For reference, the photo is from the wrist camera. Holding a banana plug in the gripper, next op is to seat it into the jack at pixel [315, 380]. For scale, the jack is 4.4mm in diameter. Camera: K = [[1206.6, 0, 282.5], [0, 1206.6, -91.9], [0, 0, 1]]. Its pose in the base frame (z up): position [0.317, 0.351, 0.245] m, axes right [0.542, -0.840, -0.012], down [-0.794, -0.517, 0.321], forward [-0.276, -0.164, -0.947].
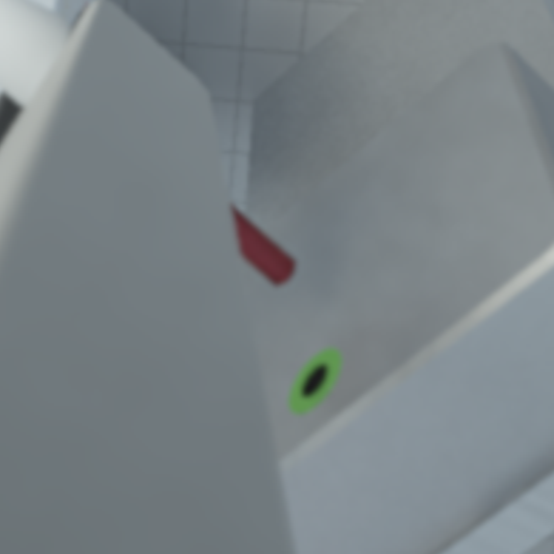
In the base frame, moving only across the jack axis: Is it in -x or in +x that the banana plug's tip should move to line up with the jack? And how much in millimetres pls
2.4 mm -x
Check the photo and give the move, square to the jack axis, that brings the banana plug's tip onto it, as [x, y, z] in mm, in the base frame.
[-2.4, 0.5, 10.0]
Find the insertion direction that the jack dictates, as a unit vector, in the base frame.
[-0.22, -0.98, 0.00]
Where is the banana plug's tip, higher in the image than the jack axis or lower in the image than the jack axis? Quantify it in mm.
6.9 mm higher
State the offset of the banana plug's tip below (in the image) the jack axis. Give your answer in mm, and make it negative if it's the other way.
-6.9
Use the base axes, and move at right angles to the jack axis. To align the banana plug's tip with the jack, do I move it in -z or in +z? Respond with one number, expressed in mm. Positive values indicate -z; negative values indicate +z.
-10.0
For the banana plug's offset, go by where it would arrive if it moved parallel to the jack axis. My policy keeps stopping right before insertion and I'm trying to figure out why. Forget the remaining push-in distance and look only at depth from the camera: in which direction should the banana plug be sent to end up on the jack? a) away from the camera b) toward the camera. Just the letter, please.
b
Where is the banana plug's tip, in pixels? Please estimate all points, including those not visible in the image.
(287, 275)
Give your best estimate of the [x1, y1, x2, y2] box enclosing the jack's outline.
[301, 363, 329, 398]
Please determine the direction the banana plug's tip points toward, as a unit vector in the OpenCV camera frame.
[0.70, 0.68, 0.22]
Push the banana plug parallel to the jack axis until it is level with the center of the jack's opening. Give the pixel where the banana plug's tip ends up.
(328, 310)
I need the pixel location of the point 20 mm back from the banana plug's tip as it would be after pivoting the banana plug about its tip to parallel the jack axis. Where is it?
(165, 168)
